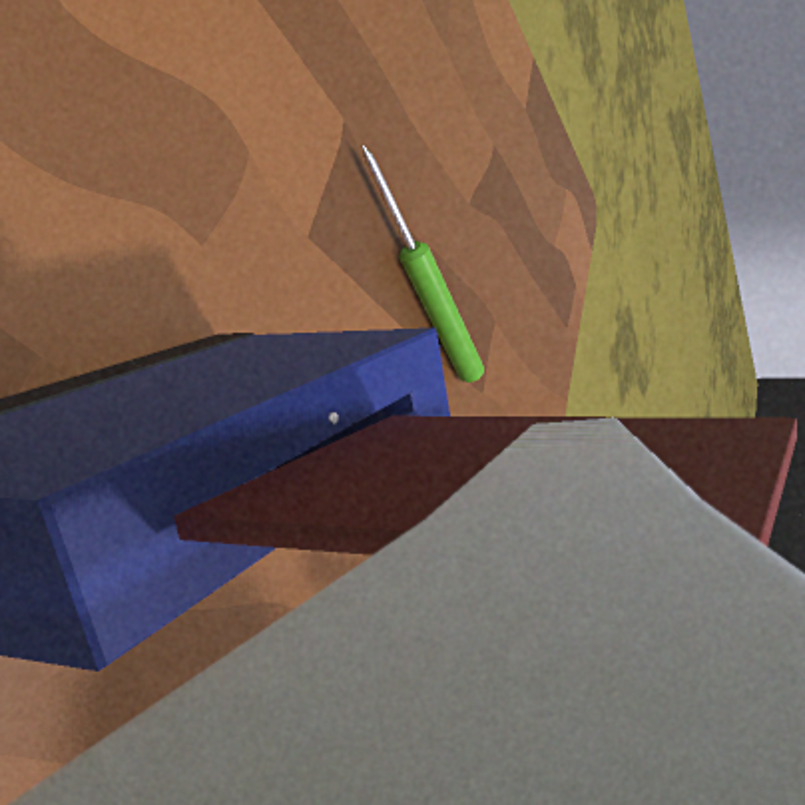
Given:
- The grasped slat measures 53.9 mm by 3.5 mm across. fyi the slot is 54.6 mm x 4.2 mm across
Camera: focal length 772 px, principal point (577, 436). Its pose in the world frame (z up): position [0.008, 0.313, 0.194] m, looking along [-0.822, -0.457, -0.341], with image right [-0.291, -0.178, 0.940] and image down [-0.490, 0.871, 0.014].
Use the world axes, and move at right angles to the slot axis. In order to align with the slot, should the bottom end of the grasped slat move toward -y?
yes
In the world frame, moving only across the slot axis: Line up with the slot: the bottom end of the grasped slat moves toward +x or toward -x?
-x
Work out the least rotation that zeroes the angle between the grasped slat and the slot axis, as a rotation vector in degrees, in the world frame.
[0, 0, 0]
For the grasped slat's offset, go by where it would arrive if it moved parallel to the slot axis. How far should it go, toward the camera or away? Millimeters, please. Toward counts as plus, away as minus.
-12.8 mm
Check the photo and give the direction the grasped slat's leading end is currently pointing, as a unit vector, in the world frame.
[0.00, 0.00, -1.00]
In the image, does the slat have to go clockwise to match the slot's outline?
No.
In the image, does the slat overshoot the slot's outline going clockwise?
Yes.
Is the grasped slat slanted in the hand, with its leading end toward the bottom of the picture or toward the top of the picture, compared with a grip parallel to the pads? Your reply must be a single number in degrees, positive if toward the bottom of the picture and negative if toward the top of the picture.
0
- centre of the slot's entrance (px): (338, 446)
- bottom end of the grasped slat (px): (304, 466)
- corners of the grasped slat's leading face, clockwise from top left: (172, 515), (391, 415), (393, 432), (178, 540)
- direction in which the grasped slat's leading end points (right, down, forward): [-0.94, -0.01, 0.34]
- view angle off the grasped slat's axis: 51 degrees
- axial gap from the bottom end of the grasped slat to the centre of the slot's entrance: 2.9 mm
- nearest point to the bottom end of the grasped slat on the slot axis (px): (352, 446)
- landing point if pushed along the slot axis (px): (290, 466)
